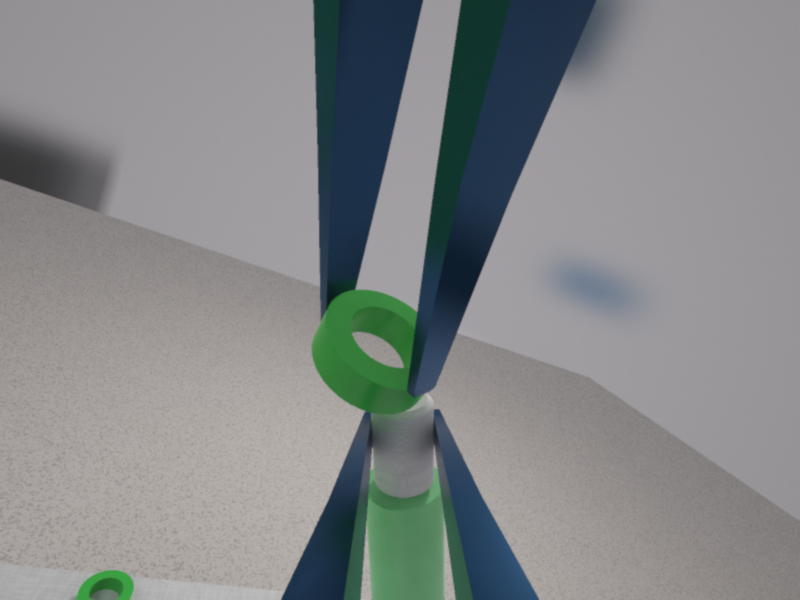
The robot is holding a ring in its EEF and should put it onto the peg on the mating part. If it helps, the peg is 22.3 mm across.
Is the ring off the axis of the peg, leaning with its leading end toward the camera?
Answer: no

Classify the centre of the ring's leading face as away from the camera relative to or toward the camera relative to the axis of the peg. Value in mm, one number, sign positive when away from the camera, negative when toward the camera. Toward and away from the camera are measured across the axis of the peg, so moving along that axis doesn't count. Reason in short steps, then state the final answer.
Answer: Leading end at (370,360), peg at (401,398)
Gap along the axis ≈ 17.7 mm
Pushed straight on, it lands at (373,409)
Its miss has a component of 10.0 px toward the camera
Scale that way ≈ 1.46 px/mm
Offset = 10.0 / 1.46 = 6.8 mm
So: -6.8

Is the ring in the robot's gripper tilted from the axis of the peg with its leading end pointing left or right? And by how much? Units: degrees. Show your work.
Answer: Leading end at (370,360)
10 mm back along its center line: (383,341)
If it were straight, that would be at (369,331)
The difference has a component of 14.4 px right
At about 3.19 px/mm, that's 14.4 / 3.19 = 4.5 mm
Its rear end leans asin(4.5 / 10) = 27° that way, so its leading end points left
So: left, 27°
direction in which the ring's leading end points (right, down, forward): [-0.45, 0.69, 0.57]
